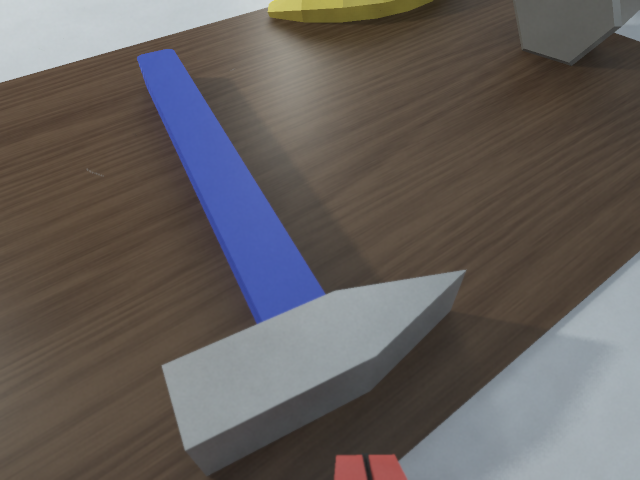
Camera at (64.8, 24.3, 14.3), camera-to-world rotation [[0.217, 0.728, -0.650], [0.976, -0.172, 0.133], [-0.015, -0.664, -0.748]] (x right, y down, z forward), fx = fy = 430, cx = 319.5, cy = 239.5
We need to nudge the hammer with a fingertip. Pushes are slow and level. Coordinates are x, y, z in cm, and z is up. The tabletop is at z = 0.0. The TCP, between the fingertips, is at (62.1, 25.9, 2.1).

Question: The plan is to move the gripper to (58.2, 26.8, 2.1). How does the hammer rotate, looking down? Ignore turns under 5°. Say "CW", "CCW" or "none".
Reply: CCW
